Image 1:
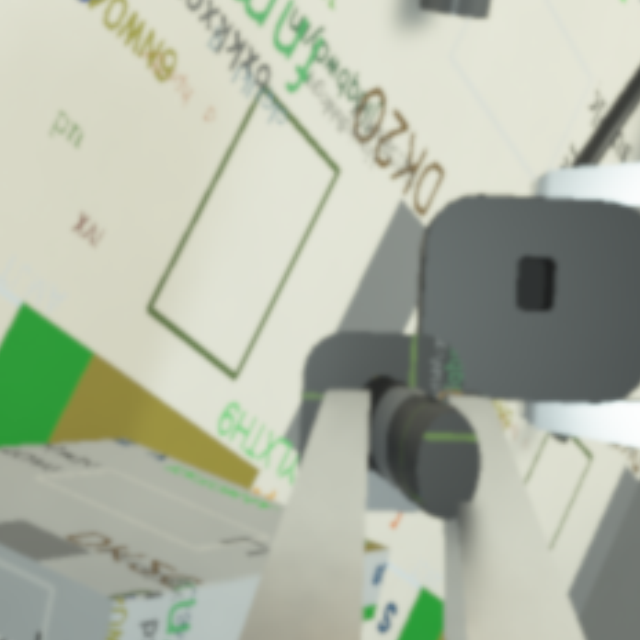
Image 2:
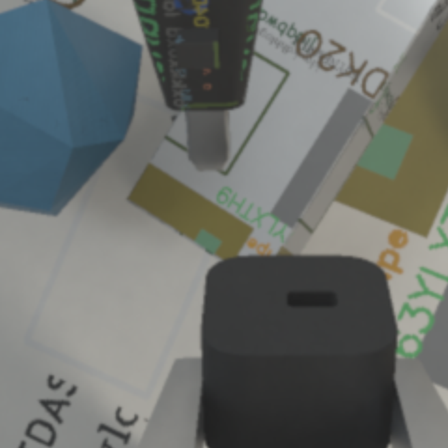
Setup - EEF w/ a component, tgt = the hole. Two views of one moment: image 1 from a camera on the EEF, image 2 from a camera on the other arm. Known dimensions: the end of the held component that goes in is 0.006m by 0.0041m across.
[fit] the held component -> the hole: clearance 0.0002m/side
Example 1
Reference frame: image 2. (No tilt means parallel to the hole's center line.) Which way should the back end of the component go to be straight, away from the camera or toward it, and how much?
Away from the camera, 9.2 degrees.
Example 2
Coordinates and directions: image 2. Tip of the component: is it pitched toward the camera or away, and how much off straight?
Away, 9.2°
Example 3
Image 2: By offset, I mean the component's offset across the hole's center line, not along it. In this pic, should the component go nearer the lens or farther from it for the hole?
Nearer
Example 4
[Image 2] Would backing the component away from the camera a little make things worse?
Yes
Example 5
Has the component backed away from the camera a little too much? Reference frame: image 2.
Yes
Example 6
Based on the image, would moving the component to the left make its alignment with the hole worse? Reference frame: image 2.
Yes
